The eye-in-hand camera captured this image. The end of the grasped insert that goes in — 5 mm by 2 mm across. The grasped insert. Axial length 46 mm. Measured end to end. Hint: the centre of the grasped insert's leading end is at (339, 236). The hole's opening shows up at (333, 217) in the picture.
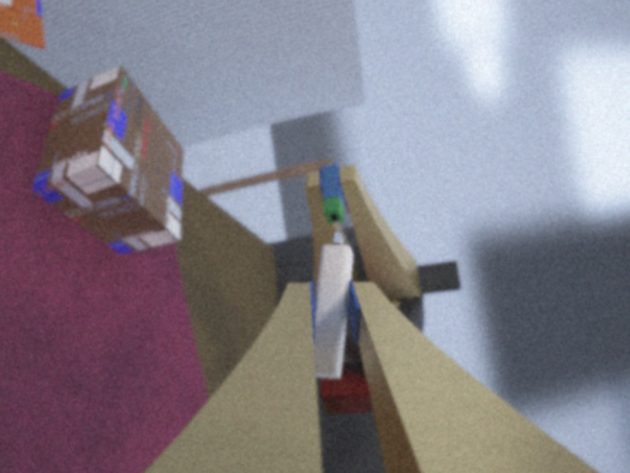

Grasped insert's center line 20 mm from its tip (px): (333, 293)
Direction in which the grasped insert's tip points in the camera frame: [0.13, -0.92, 0.37]
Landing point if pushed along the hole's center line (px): (335, 180)
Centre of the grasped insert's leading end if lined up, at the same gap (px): (336, 267)
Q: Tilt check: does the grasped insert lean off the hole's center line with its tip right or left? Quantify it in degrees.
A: 8° right
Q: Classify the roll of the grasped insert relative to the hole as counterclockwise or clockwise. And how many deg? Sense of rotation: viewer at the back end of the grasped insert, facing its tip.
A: Unclear from this view: somewhere between 25° clockwise and 19° counterclockwise. I'd look again from closer, or from another side.
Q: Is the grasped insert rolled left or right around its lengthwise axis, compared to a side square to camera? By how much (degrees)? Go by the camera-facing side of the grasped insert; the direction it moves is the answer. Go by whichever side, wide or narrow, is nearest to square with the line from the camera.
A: Hard to tell from this view: probably between 49° left and 5° left. A closer look or another angle would help.
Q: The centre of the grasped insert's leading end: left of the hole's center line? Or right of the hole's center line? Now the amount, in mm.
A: 1.5 mm right
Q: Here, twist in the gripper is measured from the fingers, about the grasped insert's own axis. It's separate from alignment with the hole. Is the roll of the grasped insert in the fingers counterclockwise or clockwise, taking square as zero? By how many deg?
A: Hard to tell from this view: somewhere between 17° clockwise and 27° counterclockwise. I'd look again from closer, or from another side.
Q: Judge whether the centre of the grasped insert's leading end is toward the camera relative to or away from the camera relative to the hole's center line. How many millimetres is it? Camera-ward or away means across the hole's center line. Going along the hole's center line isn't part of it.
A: 25.6 mm toward
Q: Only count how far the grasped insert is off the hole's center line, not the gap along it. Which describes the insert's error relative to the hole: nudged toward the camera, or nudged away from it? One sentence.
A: It's nudged toward the camera.
